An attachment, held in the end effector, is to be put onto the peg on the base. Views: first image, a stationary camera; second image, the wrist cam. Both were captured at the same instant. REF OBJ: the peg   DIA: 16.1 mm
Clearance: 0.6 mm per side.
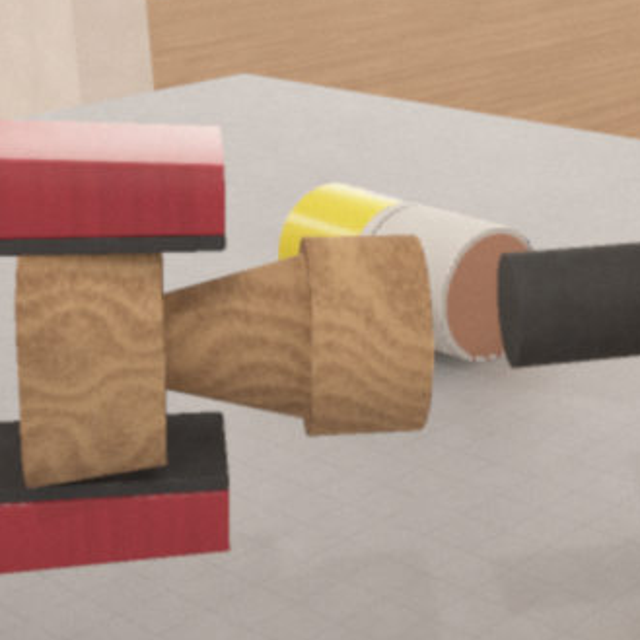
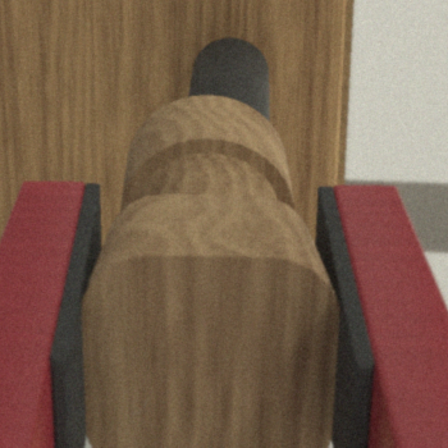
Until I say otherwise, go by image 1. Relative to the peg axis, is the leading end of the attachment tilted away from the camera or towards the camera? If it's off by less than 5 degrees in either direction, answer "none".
none
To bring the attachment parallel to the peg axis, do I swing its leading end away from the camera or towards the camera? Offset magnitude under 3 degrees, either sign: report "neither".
neither
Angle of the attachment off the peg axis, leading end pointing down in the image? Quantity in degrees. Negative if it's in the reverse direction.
3
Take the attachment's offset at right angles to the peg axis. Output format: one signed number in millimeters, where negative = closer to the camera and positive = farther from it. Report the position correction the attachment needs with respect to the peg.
-2.9
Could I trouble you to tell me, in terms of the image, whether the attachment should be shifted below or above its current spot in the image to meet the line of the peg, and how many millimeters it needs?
Above, 1.8 mm
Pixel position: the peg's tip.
[508, 310]
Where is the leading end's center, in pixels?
[418, 332]
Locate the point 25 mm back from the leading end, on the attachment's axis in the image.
[232, 339]
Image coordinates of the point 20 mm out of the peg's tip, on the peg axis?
[363, 323]
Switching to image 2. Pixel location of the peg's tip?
[225, 144]
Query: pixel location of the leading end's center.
[206, 167]
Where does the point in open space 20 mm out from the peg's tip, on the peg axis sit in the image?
[220, 202]
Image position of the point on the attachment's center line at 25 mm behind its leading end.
[207, 252]
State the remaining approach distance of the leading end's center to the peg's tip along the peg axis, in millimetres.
12.3 mm
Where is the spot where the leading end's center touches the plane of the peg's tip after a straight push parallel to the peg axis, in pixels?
[210, 133]
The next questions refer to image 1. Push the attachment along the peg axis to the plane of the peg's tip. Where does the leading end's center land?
[505, 324]
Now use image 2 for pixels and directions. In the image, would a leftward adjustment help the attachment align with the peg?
No
